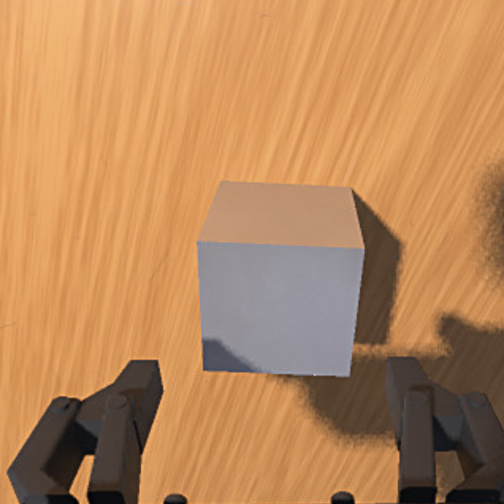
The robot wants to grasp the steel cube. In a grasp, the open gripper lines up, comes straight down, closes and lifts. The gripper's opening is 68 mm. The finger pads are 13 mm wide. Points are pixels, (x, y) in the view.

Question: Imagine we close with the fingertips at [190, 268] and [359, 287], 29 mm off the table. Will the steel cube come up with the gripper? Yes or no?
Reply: Yes
